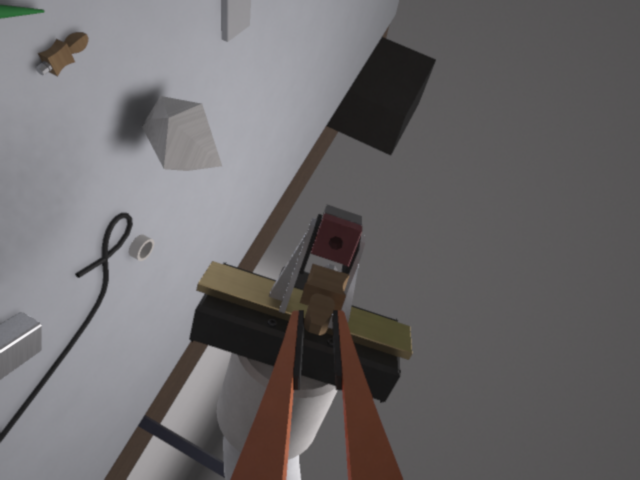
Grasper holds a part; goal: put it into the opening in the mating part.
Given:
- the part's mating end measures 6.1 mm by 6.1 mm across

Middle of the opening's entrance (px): [336, 243]
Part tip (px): [330, 270]
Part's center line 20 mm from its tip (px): [324, 292]
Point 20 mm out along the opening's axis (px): [333, 260]
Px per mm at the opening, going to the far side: 1.9
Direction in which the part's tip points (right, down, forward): [0.13, -0.36, 0.92]
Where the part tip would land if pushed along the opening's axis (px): [333, 244]
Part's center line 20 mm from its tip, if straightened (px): [326, 293]
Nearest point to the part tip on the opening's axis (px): [332, 268]
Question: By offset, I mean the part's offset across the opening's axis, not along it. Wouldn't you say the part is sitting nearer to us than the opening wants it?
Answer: No
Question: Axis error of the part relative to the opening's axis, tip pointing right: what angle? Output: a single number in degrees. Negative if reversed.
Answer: 3
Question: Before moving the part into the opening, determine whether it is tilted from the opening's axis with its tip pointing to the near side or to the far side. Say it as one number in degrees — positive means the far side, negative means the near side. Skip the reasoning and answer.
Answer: 1
